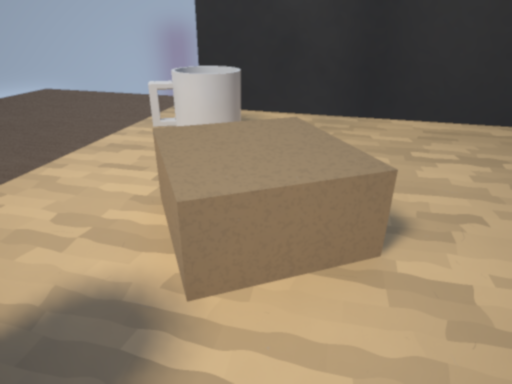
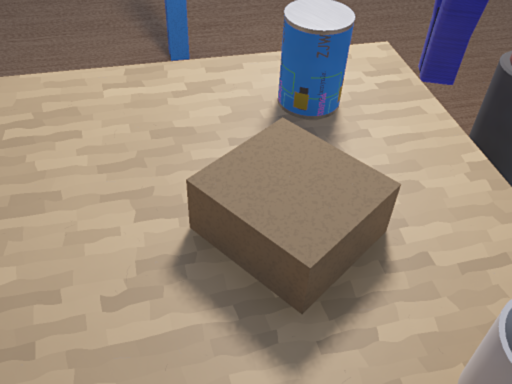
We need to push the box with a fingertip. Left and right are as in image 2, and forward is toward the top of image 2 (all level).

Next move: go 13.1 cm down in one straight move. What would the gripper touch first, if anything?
Nothing
